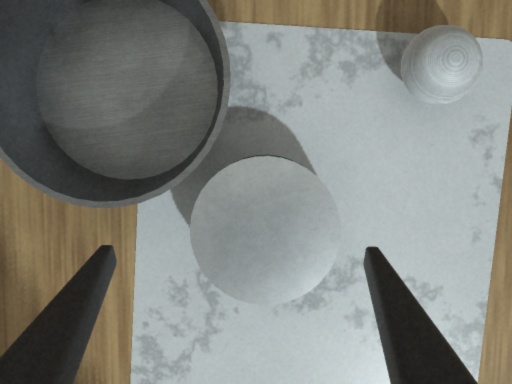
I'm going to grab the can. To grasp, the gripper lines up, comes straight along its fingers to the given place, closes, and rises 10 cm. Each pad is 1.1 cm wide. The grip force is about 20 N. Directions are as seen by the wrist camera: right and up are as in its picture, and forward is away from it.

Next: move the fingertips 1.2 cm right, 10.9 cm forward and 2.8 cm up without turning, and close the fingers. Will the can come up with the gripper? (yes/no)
yes
